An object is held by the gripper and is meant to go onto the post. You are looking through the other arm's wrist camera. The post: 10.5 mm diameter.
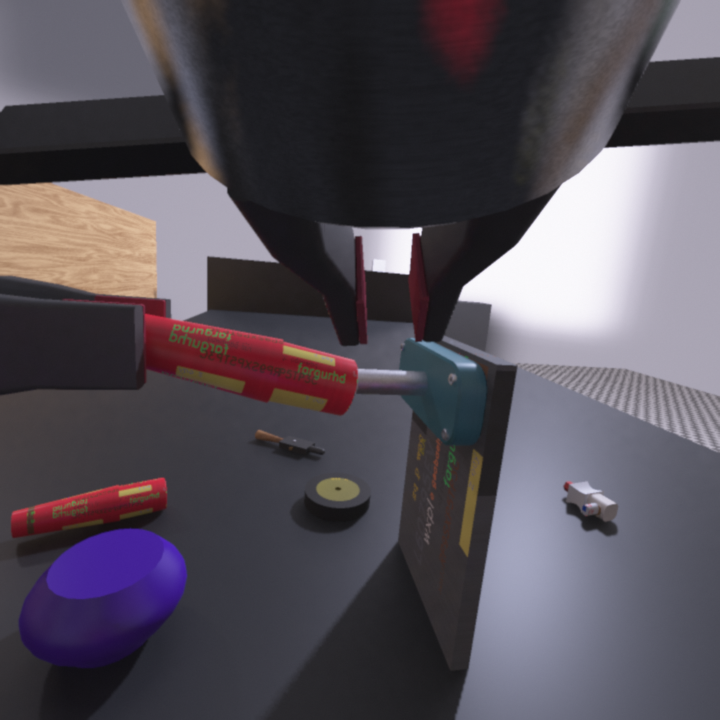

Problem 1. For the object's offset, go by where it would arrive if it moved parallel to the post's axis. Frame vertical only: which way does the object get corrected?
Toward the top
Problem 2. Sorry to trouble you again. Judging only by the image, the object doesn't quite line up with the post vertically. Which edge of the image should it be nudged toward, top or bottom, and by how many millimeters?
Top, 2.4 mm
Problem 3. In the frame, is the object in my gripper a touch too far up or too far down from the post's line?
down
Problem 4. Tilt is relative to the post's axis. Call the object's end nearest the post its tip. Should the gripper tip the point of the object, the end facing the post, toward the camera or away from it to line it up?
Toward the camera
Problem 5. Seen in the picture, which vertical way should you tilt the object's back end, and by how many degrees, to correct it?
Down, 10.8°
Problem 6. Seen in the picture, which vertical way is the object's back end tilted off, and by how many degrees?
Up, 10.8°
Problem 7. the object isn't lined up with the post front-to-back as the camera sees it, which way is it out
forward, toward the camera
